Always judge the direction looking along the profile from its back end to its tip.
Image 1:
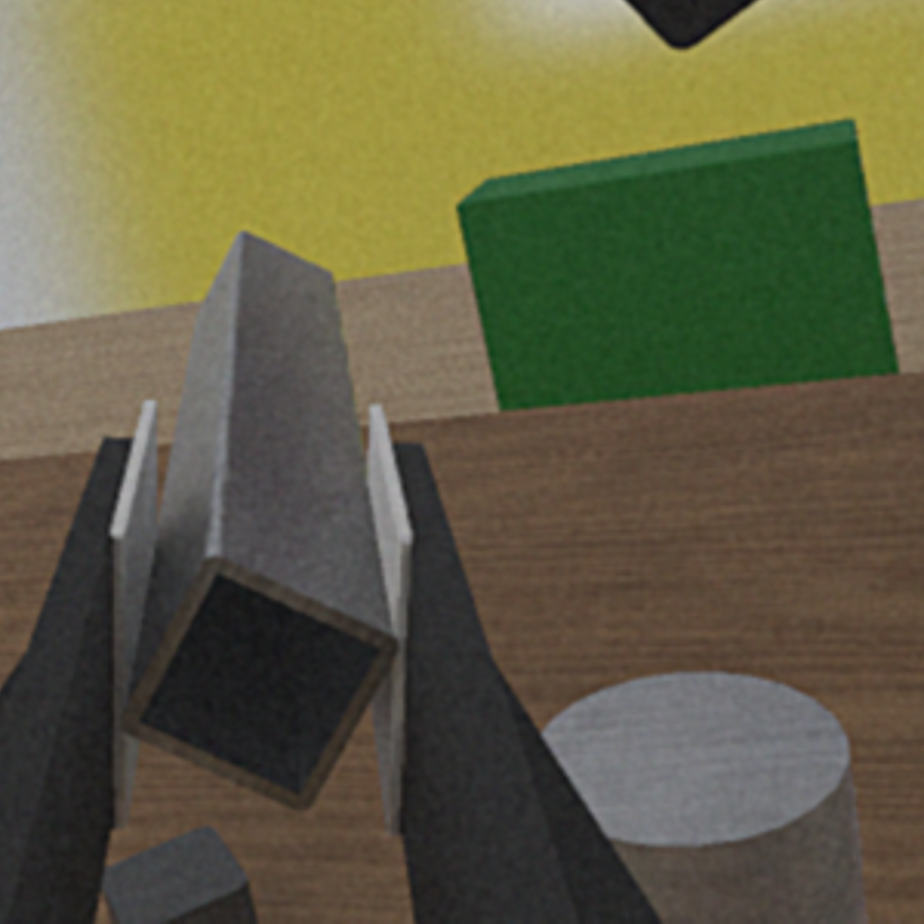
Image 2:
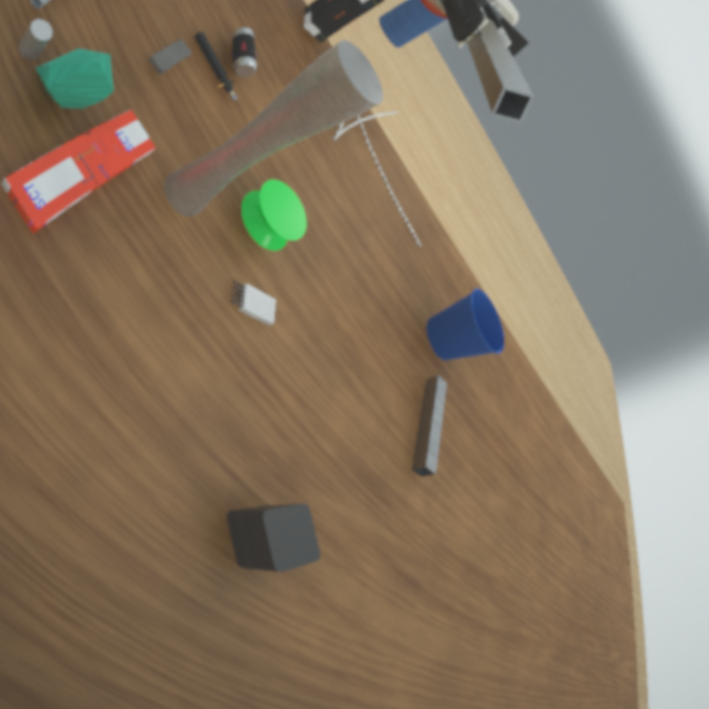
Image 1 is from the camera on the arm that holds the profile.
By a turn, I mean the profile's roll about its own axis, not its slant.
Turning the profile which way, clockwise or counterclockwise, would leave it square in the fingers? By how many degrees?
26° counterclockwise
